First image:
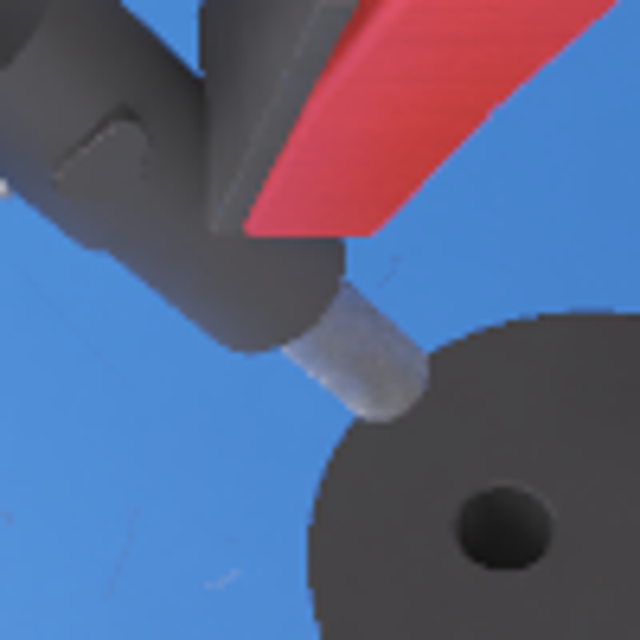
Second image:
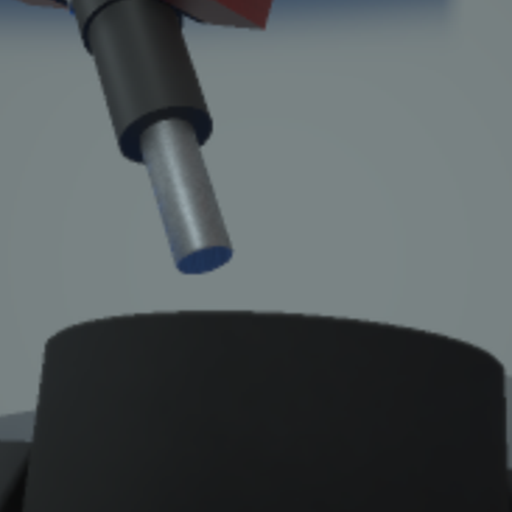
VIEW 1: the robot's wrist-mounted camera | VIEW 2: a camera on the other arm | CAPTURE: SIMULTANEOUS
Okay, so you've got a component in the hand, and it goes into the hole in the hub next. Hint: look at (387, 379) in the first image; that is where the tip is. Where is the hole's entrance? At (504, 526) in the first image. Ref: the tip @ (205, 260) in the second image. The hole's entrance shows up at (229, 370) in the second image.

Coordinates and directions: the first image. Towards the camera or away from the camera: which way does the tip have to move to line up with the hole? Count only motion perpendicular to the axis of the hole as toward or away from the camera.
Towards
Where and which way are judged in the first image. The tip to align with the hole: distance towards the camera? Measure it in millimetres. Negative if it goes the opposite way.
6
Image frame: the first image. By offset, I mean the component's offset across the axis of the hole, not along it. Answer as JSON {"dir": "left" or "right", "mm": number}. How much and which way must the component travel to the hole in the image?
{"dir": "right", "mm": 7}
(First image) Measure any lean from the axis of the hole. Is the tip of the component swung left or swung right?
It's swung right.
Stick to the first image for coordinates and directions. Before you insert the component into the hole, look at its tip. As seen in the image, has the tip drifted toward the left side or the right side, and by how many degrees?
The right side, 22 degrees
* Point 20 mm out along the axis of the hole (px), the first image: (486, 395)
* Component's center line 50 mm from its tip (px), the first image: (10, 48)
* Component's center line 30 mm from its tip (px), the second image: (143, 61)
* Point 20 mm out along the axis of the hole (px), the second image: (241, 188)
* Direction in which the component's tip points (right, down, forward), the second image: [0.30, 0.86, -0.40]
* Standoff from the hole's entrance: 14 mm
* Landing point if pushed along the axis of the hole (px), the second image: (195, 381)
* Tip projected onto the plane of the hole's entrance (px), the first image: (405, 470)
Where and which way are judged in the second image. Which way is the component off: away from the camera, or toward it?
away
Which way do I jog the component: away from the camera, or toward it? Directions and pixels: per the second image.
toward
